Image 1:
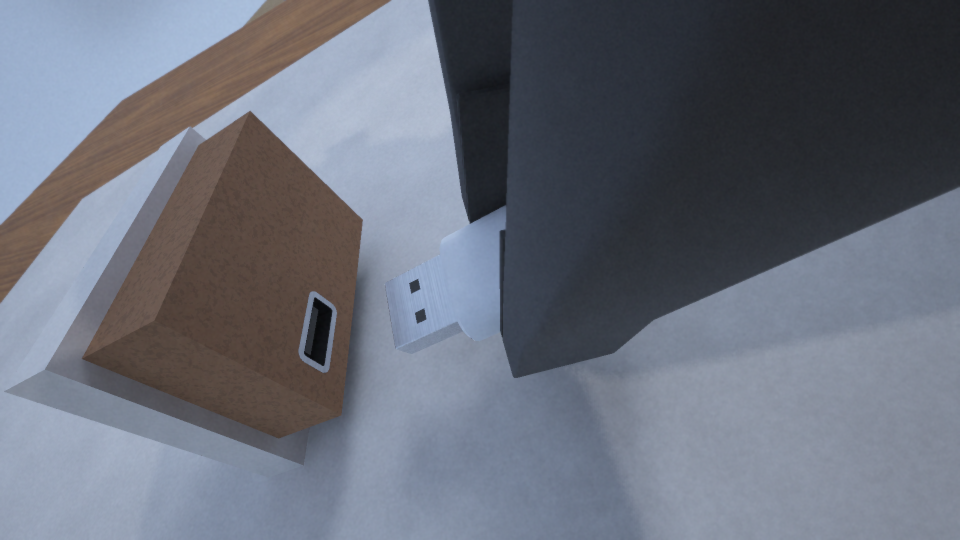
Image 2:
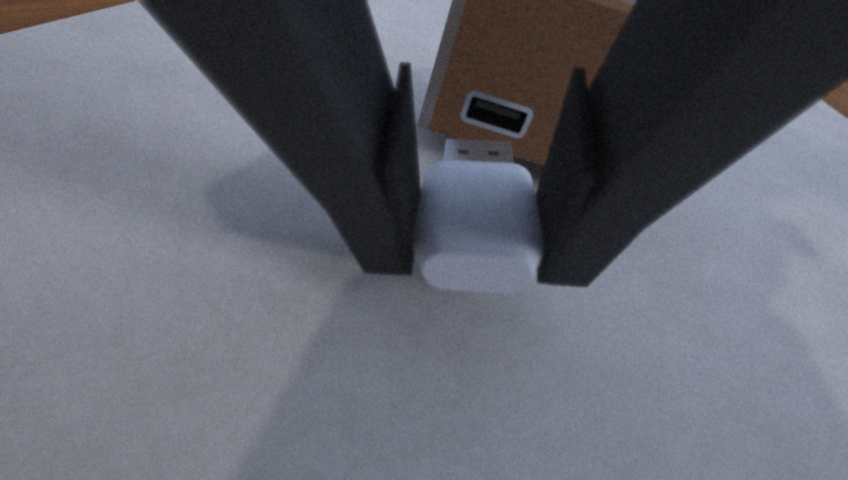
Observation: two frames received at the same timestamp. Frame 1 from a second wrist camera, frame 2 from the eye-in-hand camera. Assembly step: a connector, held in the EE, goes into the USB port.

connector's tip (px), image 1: [397, 318]
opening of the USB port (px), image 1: [319, 330]
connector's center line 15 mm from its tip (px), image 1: [475, 280]
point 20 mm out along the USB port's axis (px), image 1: [413, 288]
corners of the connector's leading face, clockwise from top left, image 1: [383, 282], [399, 290], [411, 355], [394, 349]
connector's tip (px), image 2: [477, 150]
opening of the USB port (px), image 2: [496, 115]
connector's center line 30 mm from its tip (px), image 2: [476, 243]
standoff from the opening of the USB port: 15.6 mm
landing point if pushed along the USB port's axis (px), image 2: [479, 117]
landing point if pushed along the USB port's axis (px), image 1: [323, 350]
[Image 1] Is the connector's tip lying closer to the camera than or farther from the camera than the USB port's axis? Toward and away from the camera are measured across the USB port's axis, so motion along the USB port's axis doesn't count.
closer
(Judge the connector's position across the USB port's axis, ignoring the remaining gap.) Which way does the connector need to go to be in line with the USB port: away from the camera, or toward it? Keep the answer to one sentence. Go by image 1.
It needs to go away from the camera.
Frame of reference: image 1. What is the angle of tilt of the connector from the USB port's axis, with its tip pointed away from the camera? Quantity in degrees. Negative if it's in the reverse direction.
1
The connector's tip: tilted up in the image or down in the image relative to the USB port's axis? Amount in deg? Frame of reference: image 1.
down, 2°
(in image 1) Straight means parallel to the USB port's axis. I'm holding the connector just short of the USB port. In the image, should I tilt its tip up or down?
Up
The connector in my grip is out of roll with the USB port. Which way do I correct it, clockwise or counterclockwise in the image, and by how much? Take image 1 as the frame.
Clockwise, by 15°.
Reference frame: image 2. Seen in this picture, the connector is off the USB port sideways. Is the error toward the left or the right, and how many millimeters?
Toward the left, 3.5 mm
